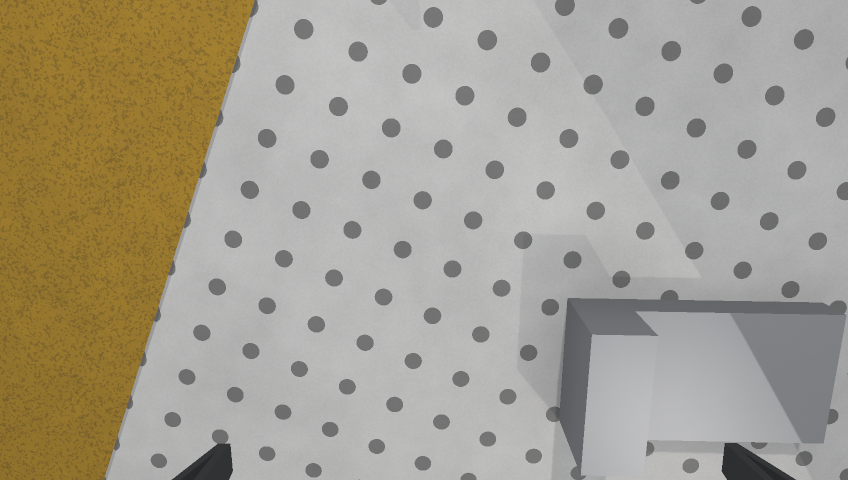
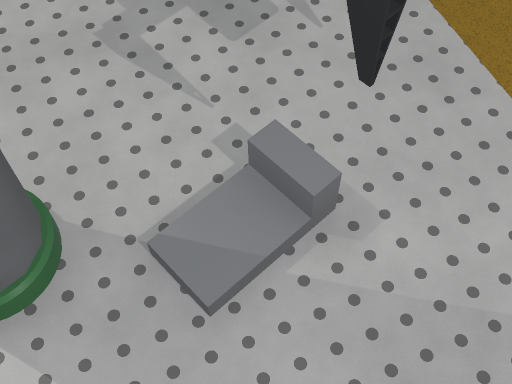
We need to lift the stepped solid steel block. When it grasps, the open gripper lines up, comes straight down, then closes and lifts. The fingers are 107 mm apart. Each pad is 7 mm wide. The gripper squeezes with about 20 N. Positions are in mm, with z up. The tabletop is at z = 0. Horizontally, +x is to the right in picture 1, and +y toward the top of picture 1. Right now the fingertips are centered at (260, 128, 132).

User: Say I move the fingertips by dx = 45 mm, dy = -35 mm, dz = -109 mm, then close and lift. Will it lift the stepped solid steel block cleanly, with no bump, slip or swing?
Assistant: Yes.

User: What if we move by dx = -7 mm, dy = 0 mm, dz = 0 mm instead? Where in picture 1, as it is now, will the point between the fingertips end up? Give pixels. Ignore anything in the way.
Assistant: (443, 456)

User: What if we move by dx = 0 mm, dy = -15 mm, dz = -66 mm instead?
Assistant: (461, 383)

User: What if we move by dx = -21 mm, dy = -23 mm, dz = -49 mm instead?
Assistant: (393, 432)

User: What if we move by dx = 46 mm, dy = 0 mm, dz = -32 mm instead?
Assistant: (638, 391)

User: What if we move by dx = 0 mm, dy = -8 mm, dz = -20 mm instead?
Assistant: (469, 439)

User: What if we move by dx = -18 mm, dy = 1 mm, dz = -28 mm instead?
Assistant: (398, 391)

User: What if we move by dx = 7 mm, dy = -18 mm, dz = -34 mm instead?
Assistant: (490, 446)
